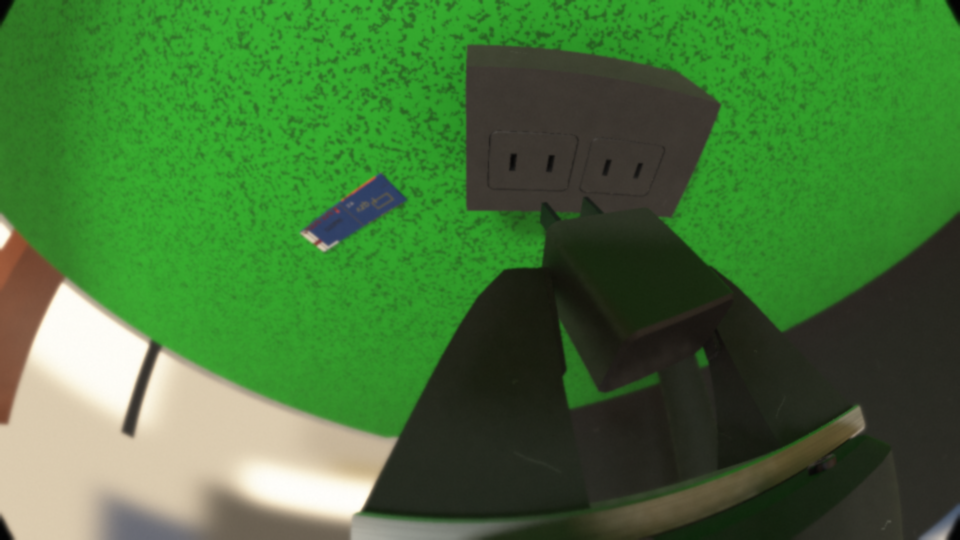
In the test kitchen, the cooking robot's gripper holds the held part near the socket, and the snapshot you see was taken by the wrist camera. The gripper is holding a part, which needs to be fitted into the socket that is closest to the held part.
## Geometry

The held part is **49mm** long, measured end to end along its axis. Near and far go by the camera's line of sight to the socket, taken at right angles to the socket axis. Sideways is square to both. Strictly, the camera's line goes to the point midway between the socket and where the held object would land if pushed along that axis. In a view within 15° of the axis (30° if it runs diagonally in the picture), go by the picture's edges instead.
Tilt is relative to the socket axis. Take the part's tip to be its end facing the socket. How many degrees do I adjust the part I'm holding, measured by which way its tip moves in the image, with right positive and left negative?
16°

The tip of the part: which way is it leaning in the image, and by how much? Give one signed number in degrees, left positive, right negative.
16°

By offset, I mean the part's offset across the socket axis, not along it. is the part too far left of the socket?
no

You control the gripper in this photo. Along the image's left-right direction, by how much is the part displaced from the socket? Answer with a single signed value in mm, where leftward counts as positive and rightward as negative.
-5.4 mm

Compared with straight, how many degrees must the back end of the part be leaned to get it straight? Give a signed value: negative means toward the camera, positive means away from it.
+3°

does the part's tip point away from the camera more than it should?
yes

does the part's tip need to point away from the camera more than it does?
no
